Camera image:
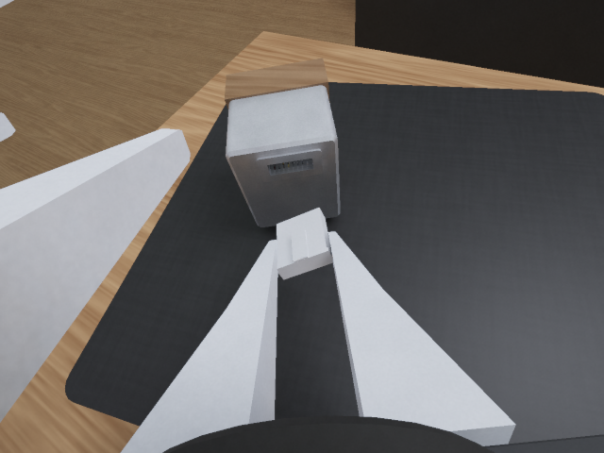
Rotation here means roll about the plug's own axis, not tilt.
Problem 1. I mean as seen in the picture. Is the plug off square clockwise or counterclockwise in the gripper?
counterclockwise
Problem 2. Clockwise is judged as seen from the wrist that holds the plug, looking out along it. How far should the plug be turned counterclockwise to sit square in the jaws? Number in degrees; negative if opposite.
-16
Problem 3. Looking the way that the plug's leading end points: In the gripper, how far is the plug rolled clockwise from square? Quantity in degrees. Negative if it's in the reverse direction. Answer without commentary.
-16
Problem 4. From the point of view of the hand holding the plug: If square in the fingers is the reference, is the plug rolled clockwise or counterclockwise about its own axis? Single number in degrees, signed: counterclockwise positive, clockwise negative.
16
